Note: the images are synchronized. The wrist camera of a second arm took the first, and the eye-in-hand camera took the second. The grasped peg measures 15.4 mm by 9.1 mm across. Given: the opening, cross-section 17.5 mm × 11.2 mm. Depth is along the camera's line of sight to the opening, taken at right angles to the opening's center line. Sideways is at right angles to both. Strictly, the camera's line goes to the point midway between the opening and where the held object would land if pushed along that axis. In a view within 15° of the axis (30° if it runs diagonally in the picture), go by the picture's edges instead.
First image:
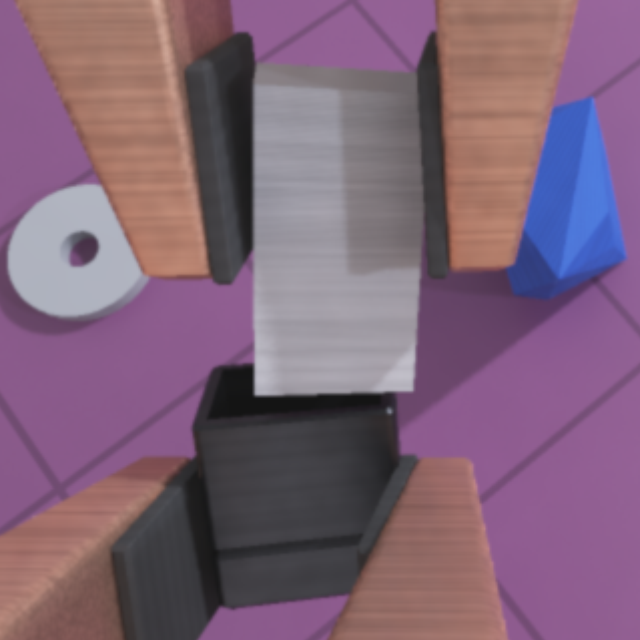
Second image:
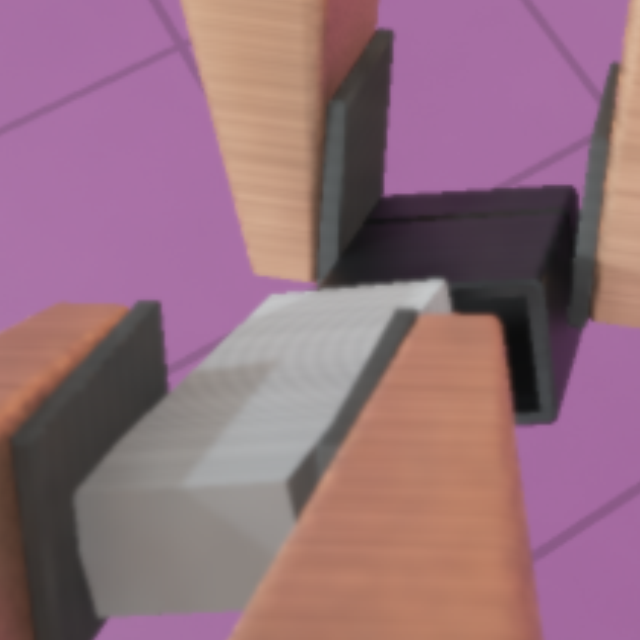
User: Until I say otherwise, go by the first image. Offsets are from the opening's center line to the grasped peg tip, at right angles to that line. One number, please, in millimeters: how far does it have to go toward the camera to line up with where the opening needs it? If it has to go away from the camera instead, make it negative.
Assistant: -5 mm
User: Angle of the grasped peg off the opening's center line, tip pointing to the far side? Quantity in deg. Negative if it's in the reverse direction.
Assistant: 2
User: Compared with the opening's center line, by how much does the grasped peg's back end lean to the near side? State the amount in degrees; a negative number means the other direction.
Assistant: 2
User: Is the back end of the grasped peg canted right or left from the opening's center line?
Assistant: Right
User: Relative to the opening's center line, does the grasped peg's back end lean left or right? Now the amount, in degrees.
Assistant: 6° right
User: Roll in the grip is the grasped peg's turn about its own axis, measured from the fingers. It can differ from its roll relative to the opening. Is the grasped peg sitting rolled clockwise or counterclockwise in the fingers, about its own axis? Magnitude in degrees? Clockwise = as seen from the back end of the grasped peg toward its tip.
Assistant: 10° counterclockwise
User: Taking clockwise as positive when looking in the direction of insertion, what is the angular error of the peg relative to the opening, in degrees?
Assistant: -4°
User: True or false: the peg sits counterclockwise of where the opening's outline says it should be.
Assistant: True.
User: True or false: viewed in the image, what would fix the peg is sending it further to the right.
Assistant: False
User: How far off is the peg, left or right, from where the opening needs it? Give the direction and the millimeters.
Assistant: 4 mm right
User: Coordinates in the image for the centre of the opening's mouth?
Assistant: (299, 386)
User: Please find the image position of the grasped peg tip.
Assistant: (334, 371)
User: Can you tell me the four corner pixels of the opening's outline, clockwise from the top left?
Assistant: (222, 369), (381, 356), (380, 404), (206, 419)
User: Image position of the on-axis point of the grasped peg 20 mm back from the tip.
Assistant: (339, 189)
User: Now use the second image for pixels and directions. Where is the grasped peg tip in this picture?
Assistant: (368, 337)
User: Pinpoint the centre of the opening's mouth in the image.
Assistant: (434, 360)
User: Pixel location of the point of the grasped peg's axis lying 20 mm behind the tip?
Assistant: (264, 462)
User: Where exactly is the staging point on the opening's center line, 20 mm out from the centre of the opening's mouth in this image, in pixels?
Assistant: (374, 488)
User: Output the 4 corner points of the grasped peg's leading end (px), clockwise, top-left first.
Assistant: (271, 294), (445, 279), (466, 380), (295, 392)
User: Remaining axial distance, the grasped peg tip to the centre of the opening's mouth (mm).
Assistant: 4 mm
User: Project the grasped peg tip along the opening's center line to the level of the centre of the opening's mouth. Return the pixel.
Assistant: (380, 317)
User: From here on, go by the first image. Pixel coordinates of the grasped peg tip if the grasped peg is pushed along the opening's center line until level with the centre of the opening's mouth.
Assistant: (337, 402)
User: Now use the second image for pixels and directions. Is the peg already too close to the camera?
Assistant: Yes
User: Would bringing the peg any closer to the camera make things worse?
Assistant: Yes
